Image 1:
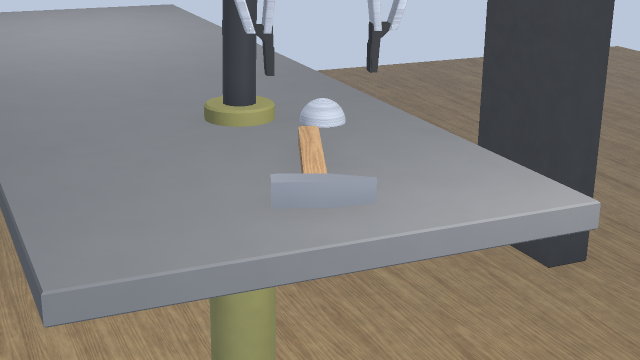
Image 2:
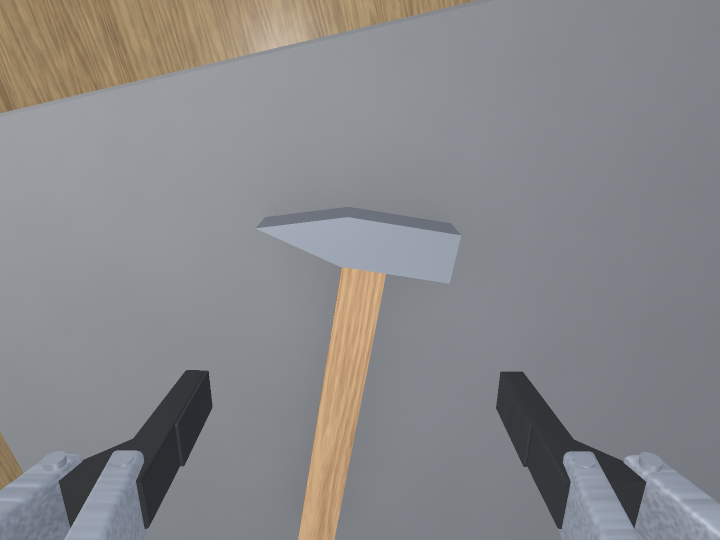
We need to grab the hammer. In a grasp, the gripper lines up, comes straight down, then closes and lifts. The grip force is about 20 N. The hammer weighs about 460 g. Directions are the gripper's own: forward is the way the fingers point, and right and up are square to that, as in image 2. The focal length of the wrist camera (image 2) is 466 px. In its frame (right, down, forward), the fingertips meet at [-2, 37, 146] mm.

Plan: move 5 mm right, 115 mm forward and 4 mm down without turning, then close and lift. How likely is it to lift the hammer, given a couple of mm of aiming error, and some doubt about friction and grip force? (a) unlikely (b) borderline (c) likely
b

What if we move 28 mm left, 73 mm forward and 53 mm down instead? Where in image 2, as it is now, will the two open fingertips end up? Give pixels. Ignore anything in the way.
[208, 397] and [389, 398]

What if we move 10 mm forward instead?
[219, 372] and [489, 373]

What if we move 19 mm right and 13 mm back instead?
[263, 414] and [575, 415]

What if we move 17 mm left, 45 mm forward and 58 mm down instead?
[214, 445] and [416, 445]
